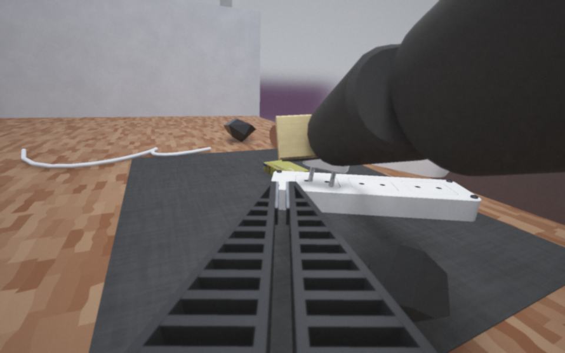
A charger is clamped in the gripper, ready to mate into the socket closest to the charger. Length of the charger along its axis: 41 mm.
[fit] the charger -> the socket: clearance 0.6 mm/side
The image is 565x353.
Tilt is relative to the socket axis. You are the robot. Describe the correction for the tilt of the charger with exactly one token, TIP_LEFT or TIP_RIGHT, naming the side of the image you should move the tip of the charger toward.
TIP_RIGHT
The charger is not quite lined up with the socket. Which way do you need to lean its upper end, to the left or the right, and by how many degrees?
To the left, 7°
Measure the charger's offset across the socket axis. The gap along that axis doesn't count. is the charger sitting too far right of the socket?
yes
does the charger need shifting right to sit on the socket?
no
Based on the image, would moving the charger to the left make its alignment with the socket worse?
No
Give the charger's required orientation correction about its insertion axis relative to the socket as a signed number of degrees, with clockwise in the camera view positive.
-14°
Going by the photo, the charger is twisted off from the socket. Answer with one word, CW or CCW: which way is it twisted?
CW
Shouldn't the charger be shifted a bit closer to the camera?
No
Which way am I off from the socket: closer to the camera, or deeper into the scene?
Closer to the camera.
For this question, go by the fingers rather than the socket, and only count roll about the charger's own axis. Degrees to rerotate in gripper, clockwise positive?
-26°
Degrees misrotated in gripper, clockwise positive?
+26°
